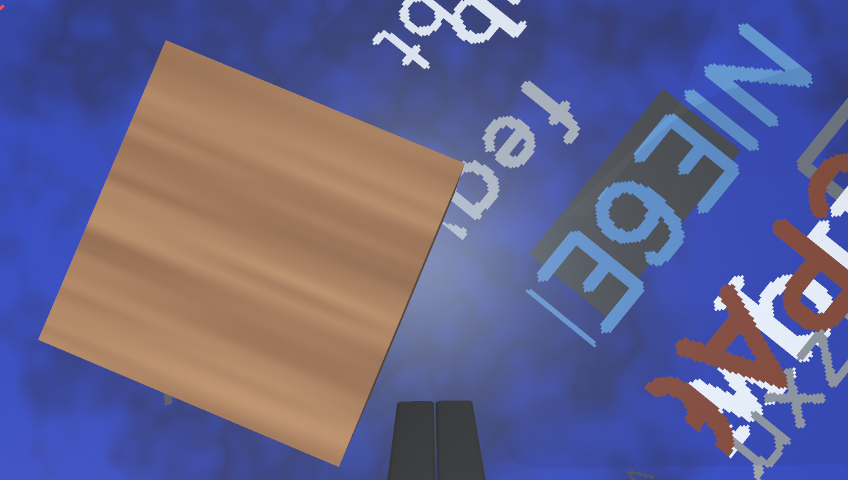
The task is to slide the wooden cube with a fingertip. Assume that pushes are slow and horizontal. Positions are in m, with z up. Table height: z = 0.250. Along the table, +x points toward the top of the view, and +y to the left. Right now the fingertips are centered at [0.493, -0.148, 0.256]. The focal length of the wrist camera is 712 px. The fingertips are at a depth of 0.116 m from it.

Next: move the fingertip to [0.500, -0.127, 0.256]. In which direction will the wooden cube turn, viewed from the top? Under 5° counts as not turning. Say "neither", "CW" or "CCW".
CW

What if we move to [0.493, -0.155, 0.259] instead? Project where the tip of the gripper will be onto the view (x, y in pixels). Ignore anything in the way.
[484, 431]

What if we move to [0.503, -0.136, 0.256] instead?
[366, 368]
